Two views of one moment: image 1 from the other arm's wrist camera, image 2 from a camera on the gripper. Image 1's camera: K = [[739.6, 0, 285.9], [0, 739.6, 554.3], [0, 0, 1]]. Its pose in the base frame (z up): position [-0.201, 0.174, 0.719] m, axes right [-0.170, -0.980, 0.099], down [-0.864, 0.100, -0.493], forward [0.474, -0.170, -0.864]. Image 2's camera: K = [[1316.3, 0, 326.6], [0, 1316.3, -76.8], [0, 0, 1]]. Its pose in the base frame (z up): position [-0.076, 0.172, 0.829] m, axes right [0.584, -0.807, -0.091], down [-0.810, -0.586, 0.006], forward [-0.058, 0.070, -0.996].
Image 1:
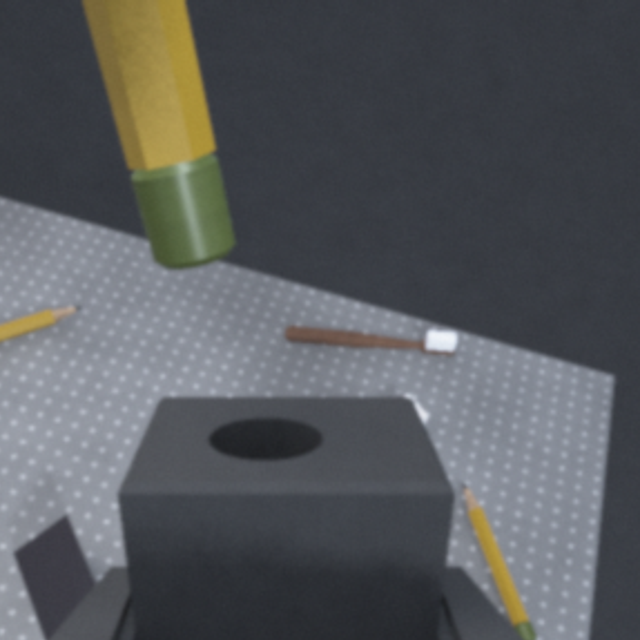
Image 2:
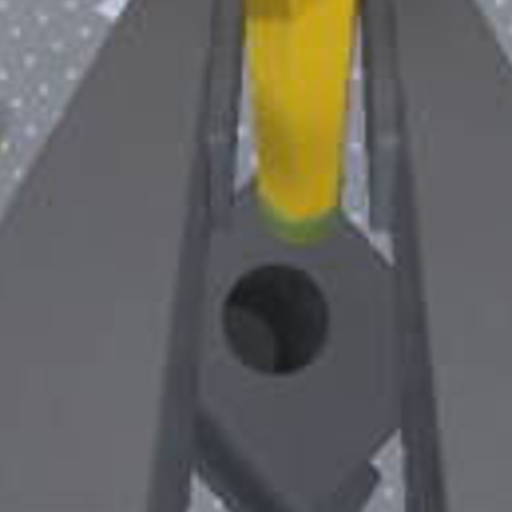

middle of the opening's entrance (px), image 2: (276, 318)
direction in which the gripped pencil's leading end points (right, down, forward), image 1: [0.18, 0.79, 0.58]

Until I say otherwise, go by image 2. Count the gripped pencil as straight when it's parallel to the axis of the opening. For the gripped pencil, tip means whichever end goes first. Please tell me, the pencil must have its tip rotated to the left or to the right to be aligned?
To the left.

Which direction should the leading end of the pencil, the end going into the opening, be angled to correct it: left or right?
left
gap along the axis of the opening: 22.1 mm
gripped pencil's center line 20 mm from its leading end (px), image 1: (153, 81)
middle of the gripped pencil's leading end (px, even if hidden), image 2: (301, 205)
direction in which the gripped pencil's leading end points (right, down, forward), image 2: [-0.02, 0.47, 0.88]
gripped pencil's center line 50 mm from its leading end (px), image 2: (302, 68)
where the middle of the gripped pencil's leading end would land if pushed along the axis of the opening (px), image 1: (205, 418)

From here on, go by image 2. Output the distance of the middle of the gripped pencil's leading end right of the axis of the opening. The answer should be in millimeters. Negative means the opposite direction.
-0.9

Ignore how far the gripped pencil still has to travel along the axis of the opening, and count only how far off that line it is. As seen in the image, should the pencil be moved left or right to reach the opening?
Right

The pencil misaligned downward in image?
No

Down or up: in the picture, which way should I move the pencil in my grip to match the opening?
down
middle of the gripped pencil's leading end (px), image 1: (196, 258)
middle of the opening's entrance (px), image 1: (265, 437)

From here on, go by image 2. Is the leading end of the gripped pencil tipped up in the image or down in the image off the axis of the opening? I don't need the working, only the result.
down

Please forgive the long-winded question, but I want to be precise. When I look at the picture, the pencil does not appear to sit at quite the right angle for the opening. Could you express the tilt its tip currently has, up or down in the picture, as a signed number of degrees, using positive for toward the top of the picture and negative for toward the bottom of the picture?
-3°
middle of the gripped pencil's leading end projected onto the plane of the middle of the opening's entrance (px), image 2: (271, 236)
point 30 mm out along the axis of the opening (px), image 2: (319, 286)
